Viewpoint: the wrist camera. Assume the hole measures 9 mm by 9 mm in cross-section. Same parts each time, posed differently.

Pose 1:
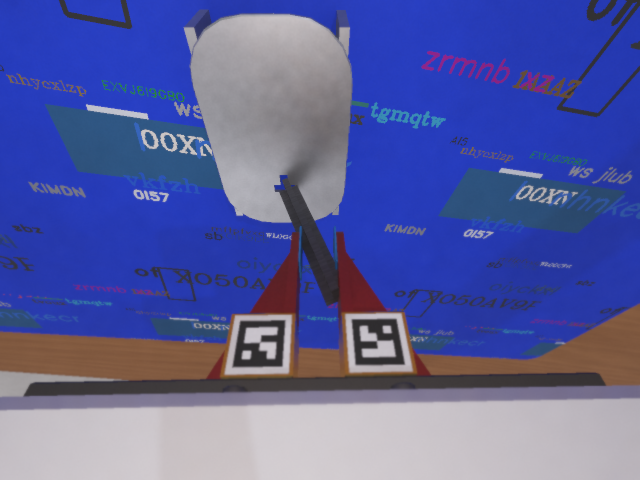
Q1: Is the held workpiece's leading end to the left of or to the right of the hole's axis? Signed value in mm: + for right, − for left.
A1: +1.3
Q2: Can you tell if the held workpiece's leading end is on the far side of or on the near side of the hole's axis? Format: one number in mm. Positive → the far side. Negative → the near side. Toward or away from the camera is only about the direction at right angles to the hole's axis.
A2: -0.2
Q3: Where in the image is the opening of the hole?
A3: (284, 183)
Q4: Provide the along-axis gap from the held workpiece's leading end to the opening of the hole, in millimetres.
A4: 1.7 mm

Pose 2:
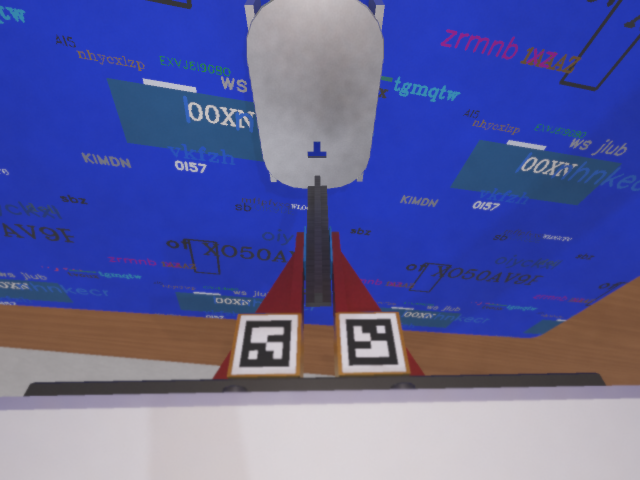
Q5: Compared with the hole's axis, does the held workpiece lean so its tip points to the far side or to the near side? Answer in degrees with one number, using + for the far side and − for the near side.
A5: 0
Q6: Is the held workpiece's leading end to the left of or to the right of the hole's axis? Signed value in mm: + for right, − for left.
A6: 0.0
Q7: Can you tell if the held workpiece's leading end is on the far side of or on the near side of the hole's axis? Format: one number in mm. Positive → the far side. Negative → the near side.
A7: 0.0
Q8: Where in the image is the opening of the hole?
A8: (317, 149)
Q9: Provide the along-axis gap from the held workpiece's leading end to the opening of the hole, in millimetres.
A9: 24.9 mm

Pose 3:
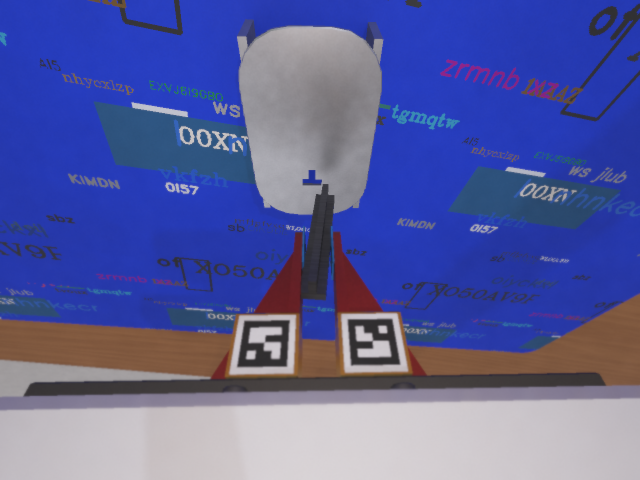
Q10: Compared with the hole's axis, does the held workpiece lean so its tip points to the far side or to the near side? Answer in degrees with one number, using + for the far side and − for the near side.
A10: +9
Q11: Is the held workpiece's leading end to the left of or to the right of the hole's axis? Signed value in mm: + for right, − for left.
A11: +5.9
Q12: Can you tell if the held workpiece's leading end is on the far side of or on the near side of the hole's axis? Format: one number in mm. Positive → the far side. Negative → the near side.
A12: -1.4
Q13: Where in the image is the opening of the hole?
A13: (312, 177)
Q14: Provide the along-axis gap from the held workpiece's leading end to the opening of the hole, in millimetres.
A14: 11.7 mm

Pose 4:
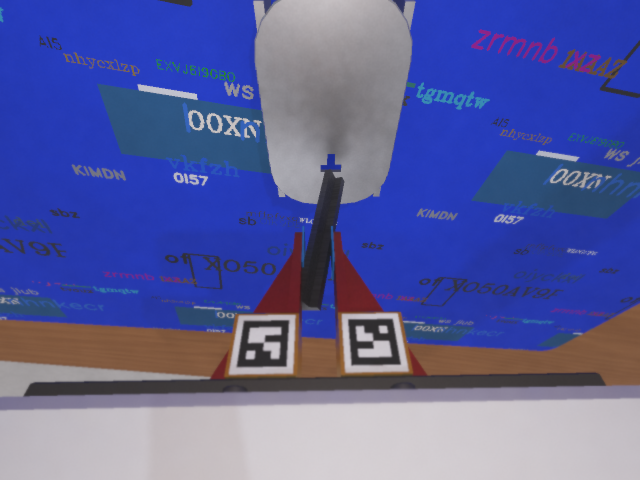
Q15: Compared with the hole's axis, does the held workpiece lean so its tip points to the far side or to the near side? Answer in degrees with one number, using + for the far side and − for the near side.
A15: -9
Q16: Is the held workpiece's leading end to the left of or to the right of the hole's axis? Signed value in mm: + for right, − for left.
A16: 0.0
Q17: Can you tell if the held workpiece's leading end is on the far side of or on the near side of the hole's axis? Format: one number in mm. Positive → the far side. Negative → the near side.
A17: 0.0
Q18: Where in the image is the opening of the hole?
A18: (331, 163)
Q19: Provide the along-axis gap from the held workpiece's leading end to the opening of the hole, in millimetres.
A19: 9.0 mm

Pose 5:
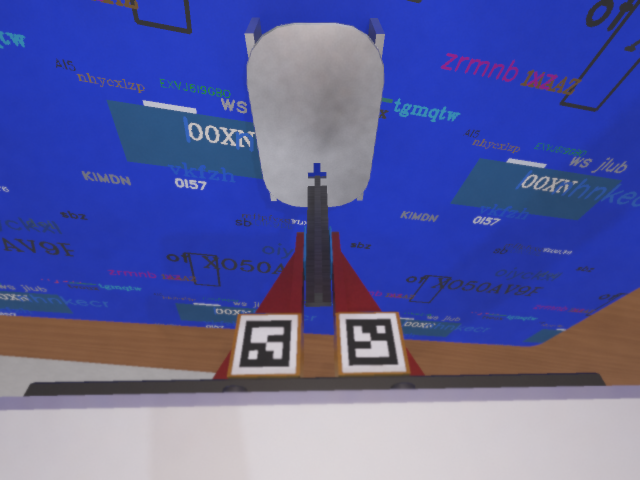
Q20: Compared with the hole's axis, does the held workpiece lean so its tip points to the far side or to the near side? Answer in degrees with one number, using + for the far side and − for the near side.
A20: 0
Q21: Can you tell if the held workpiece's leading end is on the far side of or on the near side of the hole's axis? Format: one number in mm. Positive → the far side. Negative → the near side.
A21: -6.5
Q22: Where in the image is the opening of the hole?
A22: (317, 170)
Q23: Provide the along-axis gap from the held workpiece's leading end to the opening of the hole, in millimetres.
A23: 17.4 mm

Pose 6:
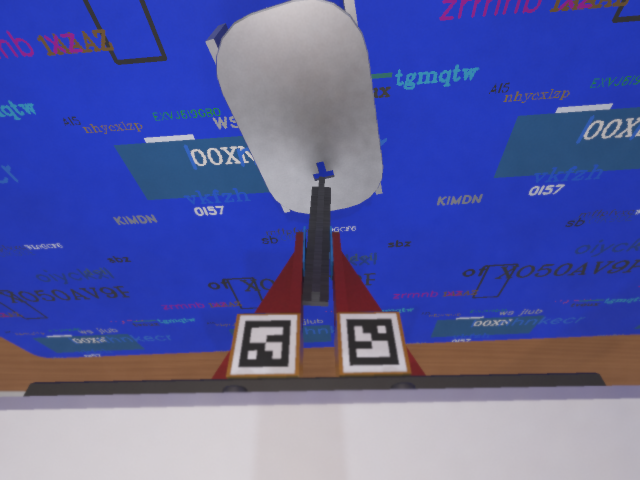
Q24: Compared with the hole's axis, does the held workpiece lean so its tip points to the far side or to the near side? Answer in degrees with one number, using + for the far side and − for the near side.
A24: -1
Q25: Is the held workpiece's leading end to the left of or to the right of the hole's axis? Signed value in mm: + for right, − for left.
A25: -0.3
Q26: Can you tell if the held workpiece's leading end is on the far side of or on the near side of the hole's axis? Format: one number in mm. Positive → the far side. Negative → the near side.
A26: +2.7
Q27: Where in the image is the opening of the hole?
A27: (322, 170)
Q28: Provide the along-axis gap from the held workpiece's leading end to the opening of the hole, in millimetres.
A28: 6.1 mm

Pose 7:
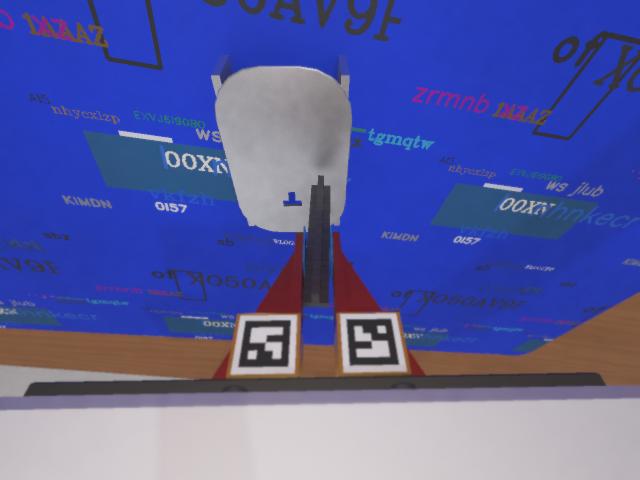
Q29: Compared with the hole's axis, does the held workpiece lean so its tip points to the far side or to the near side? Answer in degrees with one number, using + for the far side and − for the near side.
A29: 0
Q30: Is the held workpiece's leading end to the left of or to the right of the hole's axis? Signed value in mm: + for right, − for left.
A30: +12.7
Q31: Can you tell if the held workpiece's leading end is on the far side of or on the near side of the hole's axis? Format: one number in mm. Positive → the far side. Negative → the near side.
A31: -17.8
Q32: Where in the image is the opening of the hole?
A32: (292, 199)
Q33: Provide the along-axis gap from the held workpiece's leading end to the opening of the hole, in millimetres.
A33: 8.6 mm

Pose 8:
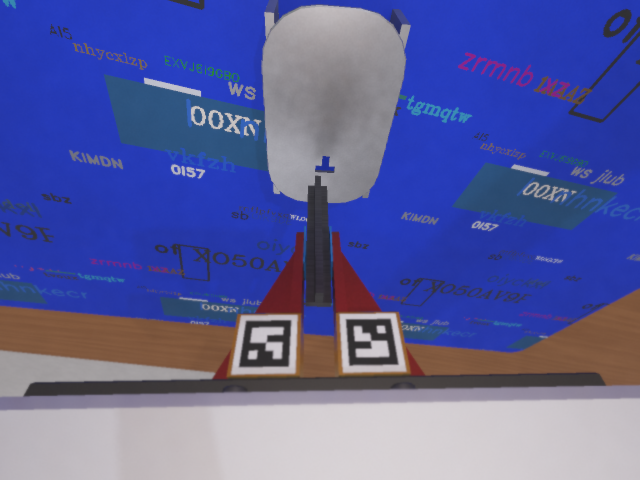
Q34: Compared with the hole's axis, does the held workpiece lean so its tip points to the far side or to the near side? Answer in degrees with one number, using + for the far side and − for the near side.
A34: 0
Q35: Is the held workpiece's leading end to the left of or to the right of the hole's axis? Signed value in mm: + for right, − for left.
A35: -3.6
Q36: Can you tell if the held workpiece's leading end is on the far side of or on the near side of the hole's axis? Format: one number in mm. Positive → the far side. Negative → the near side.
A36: -1.5
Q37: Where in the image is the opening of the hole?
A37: (325, 164)
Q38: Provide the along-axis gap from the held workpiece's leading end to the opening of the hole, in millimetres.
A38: 15.3 mm
